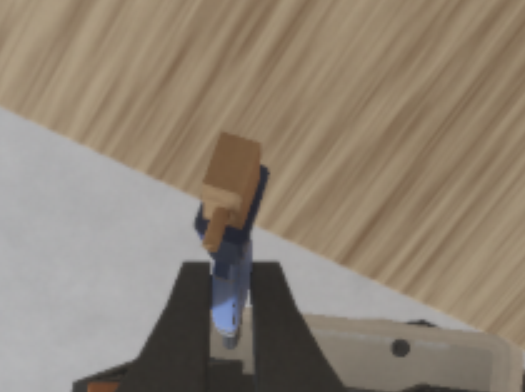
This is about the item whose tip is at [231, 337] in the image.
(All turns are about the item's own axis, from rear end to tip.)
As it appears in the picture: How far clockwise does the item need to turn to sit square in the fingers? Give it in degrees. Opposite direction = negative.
-18
